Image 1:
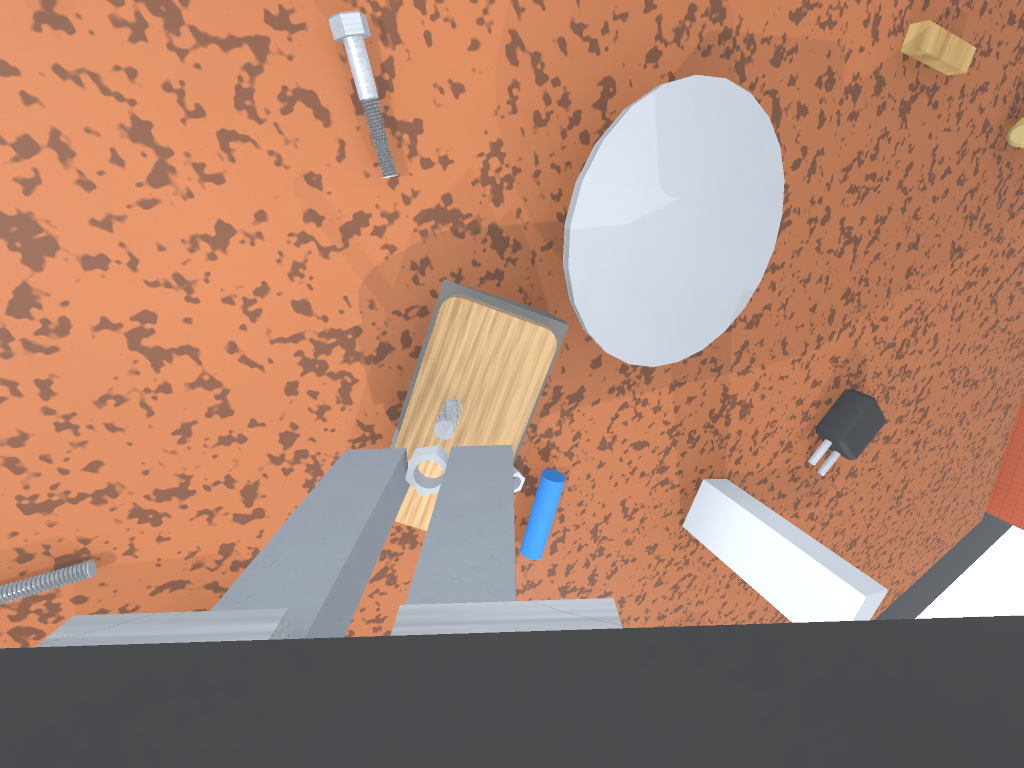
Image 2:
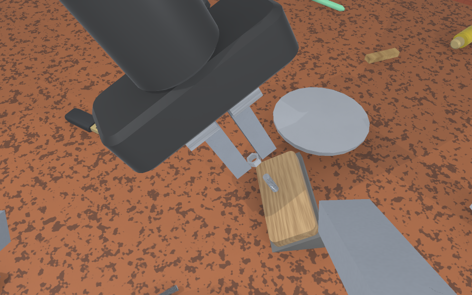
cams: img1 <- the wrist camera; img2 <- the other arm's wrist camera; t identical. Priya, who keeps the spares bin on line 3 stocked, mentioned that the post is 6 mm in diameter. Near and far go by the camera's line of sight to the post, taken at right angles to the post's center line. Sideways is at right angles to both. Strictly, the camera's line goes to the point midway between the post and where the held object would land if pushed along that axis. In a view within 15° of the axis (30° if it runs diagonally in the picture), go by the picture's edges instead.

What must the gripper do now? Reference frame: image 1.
It's lined up and straight, so push it straight on.
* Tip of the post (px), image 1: (444,430)
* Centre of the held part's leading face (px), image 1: (432,464)
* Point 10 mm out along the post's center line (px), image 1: (438,445)
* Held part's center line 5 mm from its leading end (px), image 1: (428,474)
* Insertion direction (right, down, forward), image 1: [-0.01, -0.25, 0.97]
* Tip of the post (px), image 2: (265,176)
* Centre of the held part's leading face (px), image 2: (255,161)
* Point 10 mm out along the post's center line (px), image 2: (261,170)
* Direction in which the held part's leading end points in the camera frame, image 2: [0.44, 0.57, 0.69]
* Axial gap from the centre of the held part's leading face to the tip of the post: 22 mm
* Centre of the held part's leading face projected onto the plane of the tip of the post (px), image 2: (266,176)
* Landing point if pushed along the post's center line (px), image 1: (444,430)
